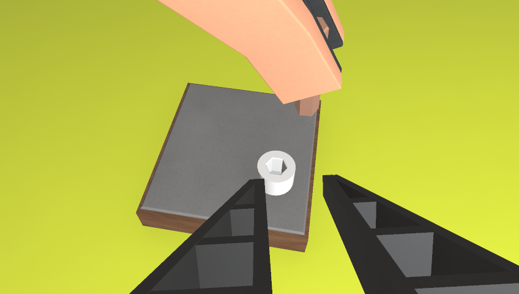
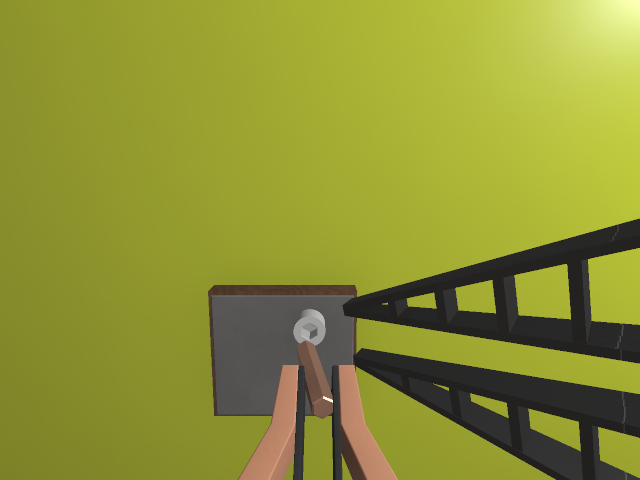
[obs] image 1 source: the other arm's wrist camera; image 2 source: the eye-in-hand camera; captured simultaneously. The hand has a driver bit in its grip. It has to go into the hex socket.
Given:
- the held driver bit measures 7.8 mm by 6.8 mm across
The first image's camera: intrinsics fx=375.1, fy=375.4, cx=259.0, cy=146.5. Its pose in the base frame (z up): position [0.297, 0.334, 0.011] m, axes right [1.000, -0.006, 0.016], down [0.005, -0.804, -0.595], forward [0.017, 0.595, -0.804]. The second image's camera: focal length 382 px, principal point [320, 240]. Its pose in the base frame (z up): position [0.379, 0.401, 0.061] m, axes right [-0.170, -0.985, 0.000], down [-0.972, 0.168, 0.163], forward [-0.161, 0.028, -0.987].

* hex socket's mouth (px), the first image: [276, 166]
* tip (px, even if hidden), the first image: [306, 107]
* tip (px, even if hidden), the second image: [305, 348]
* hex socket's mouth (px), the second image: [309, 331]
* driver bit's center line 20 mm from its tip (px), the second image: [313, 377]
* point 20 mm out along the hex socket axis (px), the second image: [308, 350]
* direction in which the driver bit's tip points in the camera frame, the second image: [-0.19, -0.22, 0.96]
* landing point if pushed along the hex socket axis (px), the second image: [308, 316]
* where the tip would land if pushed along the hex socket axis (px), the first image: [296, 167]
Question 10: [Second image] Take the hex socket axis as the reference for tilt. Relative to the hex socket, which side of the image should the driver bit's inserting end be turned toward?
Right
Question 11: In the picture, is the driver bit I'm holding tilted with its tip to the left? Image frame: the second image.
Yes
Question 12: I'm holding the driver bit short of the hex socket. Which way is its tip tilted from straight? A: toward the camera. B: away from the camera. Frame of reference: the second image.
A
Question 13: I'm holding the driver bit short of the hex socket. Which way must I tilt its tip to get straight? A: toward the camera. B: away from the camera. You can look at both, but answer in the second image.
B
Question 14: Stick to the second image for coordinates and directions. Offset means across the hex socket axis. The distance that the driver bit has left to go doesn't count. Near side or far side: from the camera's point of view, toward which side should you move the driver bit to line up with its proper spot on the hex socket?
Far side
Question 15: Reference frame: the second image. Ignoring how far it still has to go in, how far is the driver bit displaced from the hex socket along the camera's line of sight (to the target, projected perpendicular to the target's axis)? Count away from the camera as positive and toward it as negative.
-7.9 mm
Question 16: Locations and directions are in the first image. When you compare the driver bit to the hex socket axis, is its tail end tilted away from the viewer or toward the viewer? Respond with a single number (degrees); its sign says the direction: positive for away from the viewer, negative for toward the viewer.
-11
